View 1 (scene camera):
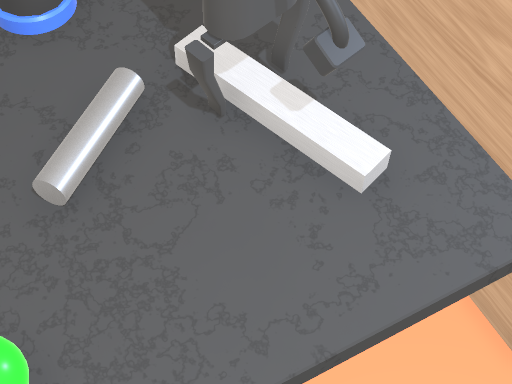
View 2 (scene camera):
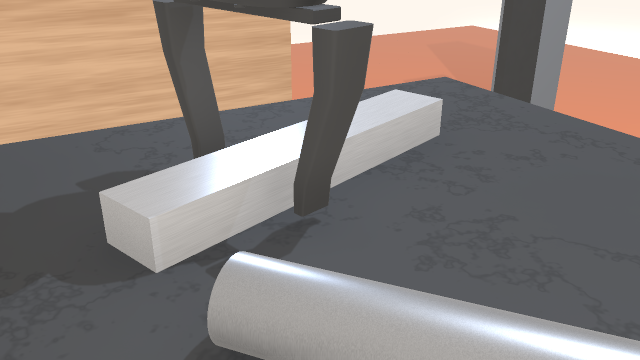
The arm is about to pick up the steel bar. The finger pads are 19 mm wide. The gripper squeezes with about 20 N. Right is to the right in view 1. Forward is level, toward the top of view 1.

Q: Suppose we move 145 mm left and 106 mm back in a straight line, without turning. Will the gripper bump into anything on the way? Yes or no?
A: Yes
